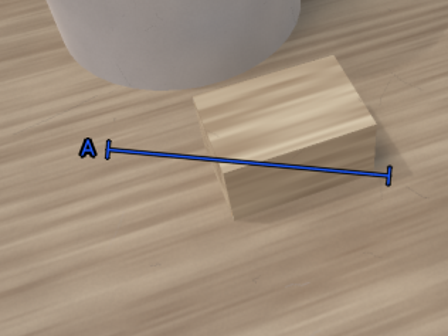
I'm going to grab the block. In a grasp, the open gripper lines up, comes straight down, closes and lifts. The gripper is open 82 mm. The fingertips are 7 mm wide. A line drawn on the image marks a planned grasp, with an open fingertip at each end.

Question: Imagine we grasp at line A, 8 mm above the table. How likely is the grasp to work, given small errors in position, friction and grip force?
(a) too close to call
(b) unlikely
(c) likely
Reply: b
